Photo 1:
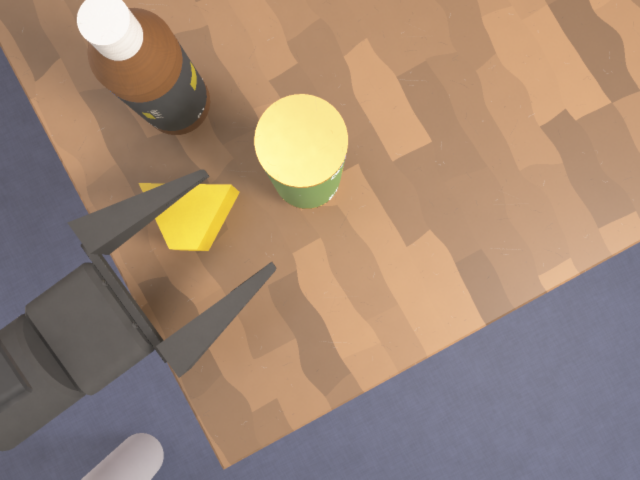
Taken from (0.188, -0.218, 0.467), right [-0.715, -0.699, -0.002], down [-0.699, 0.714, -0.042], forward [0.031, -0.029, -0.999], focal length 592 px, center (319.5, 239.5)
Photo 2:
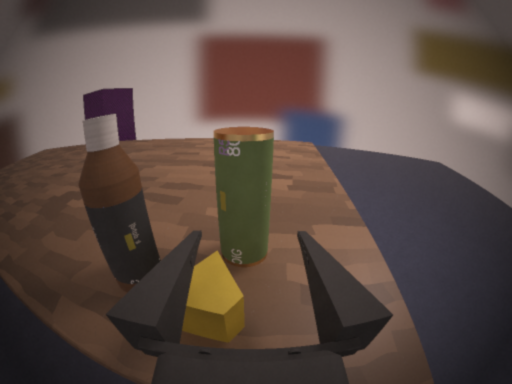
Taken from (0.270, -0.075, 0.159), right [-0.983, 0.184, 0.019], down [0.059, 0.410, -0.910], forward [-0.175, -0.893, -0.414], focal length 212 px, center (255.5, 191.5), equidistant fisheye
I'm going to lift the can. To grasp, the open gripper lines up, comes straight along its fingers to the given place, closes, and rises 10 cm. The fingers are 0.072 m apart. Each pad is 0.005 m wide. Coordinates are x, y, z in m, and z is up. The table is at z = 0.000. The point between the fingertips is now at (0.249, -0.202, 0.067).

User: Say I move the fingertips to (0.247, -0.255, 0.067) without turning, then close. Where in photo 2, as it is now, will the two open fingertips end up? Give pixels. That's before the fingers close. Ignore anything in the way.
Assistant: (206, 201) and (280, 202)

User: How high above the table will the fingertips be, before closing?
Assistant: 0.067 m

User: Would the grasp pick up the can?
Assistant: Yes.
